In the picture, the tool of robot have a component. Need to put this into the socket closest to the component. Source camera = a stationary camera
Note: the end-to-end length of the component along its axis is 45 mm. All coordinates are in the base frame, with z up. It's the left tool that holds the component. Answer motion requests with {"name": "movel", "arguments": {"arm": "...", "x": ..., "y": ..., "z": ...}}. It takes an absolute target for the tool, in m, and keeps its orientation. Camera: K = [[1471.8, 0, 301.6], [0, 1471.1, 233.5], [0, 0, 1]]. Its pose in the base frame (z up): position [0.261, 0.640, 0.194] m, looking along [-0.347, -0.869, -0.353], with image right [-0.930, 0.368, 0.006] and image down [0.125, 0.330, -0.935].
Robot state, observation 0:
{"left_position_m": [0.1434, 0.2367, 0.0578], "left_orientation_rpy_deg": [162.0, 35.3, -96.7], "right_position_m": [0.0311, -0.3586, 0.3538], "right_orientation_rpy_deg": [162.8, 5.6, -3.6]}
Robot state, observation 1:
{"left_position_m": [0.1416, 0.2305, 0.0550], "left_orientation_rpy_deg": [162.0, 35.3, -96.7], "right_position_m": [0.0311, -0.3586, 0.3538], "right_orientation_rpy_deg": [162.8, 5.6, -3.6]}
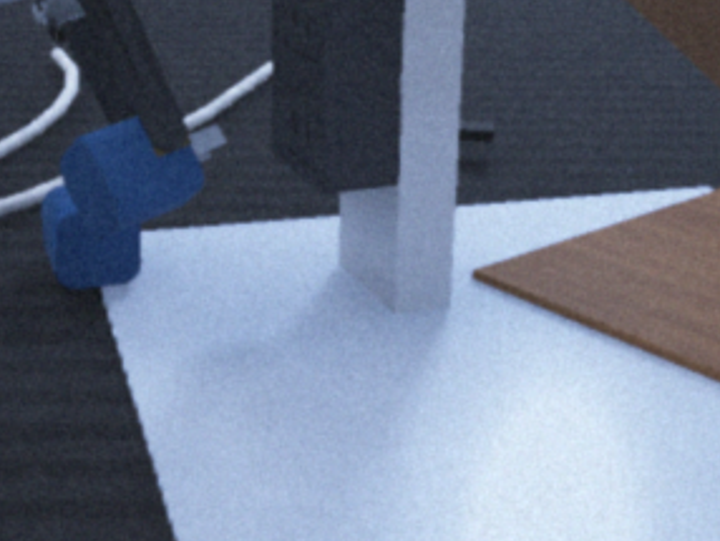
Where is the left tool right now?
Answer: [0.1416, 0.2305, 0.0550]

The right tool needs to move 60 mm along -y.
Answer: {"name": "movel", "arguments": {"arm": "right", "x": 0.0311, "y": -0.4186, "z": 0.3538}}

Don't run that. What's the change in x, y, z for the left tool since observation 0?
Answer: [-0.0018, -0.0062, -0.0028]
